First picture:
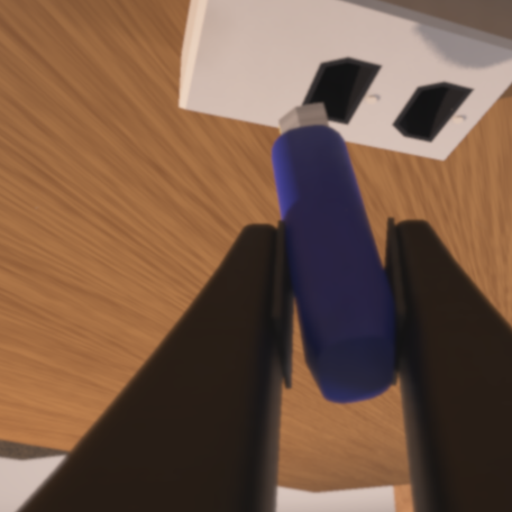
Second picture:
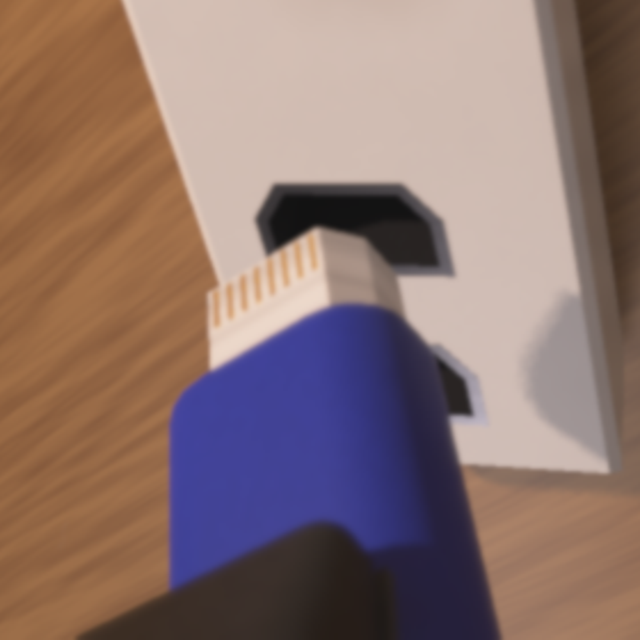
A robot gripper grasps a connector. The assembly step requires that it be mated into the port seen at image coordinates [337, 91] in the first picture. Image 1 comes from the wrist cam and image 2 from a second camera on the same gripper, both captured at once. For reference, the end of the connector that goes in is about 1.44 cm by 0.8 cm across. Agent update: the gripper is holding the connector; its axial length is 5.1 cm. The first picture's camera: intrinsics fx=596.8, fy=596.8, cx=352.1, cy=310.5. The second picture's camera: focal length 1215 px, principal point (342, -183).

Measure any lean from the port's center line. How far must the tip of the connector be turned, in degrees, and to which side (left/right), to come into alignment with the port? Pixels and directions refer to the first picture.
7 degrees, right
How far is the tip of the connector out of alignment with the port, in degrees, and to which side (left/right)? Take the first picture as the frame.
7 degrees, left
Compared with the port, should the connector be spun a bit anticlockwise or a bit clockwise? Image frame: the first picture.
clockwise
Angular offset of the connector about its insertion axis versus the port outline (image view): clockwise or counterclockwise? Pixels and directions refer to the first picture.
counterclockwise
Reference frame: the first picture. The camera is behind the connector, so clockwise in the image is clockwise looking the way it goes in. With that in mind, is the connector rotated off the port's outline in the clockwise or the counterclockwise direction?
It's rotated off in the counterclockwise direction.
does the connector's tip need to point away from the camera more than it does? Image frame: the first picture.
no
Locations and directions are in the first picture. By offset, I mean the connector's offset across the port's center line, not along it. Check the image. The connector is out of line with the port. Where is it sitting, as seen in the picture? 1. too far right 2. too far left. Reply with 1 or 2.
2
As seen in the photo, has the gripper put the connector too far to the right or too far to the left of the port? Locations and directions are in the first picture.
It has put it too far to the left.
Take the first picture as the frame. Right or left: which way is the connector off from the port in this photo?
It's off to the left.
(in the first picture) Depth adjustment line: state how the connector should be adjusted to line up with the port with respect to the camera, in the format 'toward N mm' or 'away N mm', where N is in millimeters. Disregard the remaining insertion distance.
away 2.2 mm
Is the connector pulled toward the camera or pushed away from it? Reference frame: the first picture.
pulled
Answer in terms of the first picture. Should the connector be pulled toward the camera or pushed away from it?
pushed
